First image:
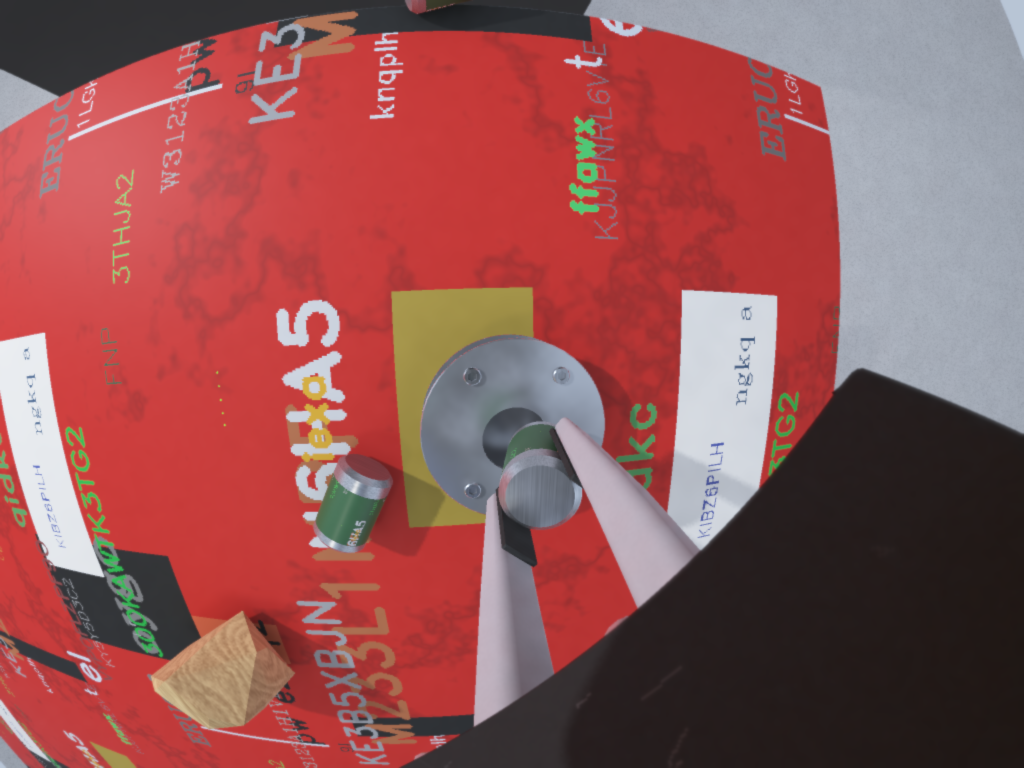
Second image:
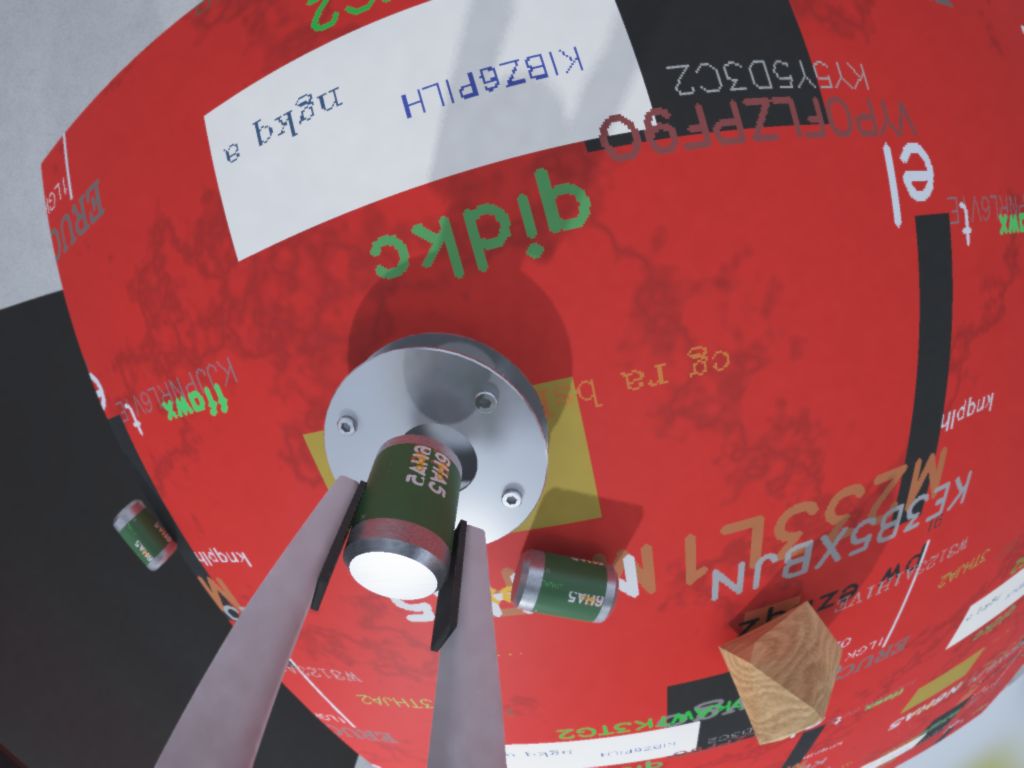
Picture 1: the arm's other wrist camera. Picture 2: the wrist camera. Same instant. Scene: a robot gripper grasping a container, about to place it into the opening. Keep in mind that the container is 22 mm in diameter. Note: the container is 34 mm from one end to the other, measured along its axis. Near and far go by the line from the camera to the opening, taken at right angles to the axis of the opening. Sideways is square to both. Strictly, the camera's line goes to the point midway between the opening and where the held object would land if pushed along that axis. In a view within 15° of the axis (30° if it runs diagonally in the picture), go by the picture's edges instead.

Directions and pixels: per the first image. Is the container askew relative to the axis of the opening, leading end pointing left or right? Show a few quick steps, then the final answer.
Leading end at [541, 451]
30 mm back along its center line: [540, 490]
If it were straight, that would be at [565, 488]
The difference has a component of 23.0 px left
At about 3.75 px/mm, that's 23.0 / 3.75 = 6.1 mm
Its rear end leans asin(6.1 / 30) = 12° that way, so its leading end points right
Answer: right
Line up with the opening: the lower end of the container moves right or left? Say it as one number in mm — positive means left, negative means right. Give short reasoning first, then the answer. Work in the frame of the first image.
Leading end at [541, 451], opening at [515, 439]
Gap along the axis ≈ 12.1 mm
Pushed straight in, it lands at [533, 440]
Its miss has a component of 15.1 px right
Scale that way ≈ 2.82 px/mm
Offset = 15.1 / 2.82 = 5.4 mm
Answer: 5.4
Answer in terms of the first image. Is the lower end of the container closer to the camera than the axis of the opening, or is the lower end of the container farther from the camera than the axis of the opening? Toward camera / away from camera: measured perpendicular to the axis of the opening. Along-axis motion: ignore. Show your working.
The first image: leading end at [541, 451], opening at [515, 439]
The second image: leading end at [419, 462], opening at [436, 460]
Let g be the gap along the axis, d the offset away from the first image's camera, and s the offset to the right in the first image
s ≈ 5.4 mm
In the first image it looks 7.5 mm out along the axis: 0.35 g + 0.94 d - 0.05 s = 7.5
In the second image it looks 2.2 mm out along the axis: 0.56 g - 0.78 d - 0.3 s = 2.2
Solving: g = 12.1 mm, d = 3.8 mm
Answer: farther
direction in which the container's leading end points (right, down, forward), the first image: [0.09, -0.20, 0.98]
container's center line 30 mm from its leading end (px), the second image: [396, 560]
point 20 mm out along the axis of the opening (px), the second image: [418, 501]
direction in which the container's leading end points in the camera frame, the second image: [0.03, -0.55, 0.84]
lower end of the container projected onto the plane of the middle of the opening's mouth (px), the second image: [431, 440]
